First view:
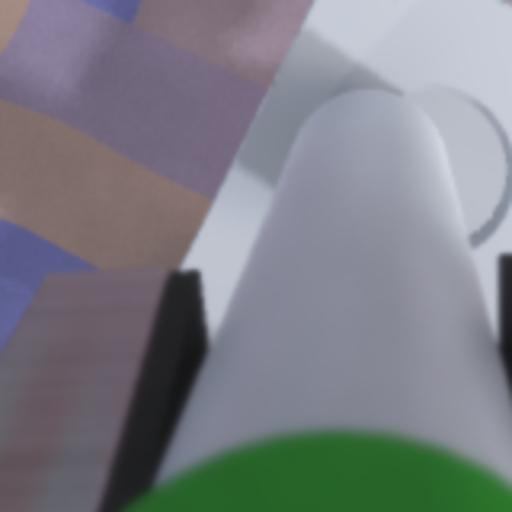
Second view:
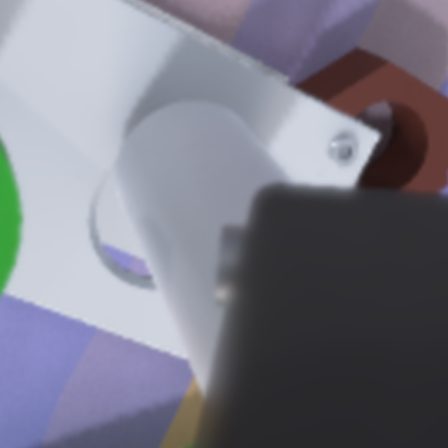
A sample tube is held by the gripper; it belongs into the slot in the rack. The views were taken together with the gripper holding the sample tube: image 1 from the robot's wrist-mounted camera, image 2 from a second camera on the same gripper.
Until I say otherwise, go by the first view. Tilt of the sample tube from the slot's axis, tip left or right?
Left
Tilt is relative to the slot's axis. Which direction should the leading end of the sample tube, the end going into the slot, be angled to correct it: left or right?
right
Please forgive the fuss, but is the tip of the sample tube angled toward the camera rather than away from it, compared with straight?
No
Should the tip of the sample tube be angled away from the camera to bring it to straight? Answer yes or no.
no
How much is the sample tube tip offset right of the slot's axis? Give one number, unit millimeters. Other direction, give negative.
-8.4
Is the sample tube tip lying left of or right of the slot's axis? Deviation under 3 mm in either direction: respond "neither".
Left
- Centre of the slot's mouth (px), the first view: [427, 172]
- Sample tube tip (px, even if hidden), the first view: [368, 166]
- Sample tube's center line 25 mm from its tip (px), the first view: [365, 222]
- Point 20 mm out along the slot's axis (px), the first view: [417, 216]
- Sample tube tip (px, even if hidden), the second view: [185, 166]
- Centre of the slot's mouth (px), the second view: [170, 213]
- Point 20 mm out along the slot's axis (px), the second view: [204, 261]
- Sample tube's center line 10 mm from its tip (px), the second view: [202, 194]
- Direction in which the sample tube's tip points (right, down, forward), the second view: [-0.36, -0.27, 0.89]
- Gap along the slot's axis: 2.8 mm
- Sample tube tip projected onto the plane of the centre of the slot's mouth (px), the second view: [181, 161]
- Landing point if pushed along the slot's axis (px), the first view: [371, 161]
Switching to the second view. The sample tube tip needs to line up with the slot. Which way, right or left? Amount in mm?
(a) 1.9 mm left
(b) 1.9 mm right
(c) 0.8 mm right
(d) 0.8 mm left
a
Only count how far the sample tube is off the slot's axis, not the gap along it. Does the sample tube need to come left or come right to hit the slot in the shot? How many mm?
Left, 1.9 mm
